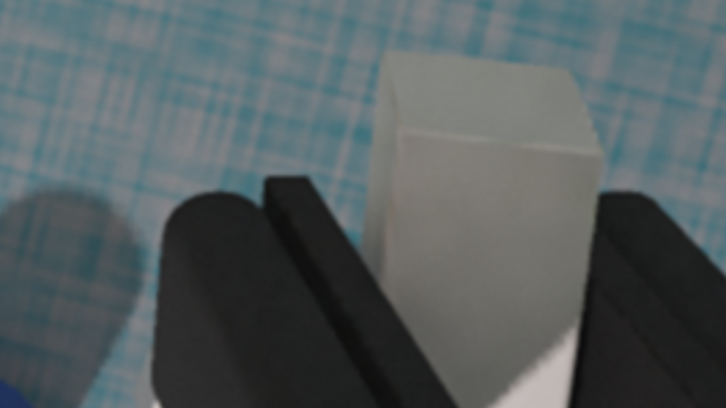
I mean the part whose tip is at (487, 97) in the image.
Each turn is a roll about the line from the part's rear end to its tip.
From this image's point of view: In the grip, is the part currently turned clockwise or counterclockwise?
Clockwise
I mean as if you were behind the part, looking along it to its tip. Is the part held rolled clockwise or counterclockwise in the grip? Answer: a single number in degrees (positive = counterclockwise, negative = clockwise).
15
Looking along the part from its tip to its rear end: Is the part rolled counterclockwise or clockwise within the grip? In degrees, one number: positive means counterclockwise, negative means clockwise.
-15
